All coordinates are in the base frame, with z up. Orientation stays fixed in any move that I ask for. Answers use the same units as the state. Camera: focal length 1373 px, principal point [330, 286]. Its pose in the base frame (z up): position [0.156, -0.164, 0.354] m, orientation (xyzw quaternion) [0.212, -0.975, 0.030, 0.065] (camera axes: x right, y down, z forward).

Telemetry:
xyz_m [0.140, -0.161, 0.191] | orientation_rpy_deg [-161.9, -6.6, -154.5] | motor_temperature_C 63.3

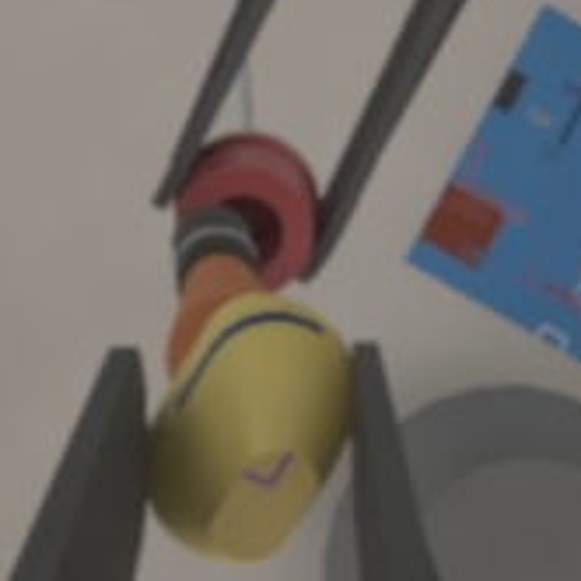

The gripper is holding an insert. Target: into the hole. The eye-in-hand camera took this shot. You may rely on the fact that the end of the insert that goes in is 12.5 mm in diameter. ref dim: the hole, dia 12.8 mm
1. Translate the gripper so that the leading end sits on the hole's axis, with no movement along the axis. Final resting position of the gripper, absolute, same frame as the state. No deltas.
[0.136, -0.164, 0.192]
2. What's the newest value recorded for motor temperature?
63.3 C
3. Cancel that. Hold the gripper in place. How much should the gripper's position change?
[0.000, 0.000, 0.000]
